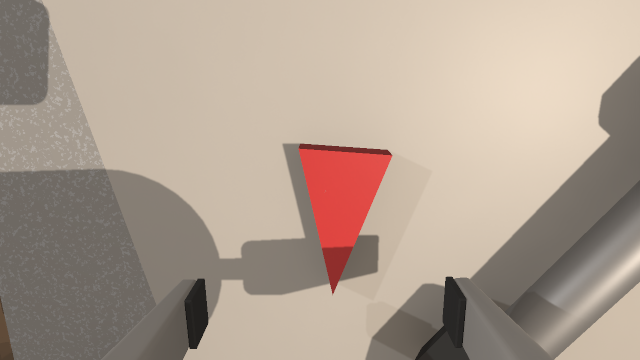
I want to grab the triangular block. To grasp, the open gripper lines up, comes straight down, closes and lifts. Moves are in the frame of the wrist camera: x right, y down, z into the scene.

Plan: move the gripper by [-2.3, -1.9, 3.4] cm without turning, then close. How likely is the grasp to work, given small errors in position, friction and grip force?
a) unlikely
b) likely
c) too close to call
c

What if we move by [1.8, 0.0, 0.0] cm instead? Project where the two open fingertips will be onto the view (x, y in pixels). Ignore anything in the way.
[256, 300] and [493, 299]

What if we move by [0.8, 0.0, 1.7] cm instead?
[238, 287] and [449, 286]

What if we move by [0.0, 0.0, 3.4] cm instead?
[228, 277] and [419, 276]
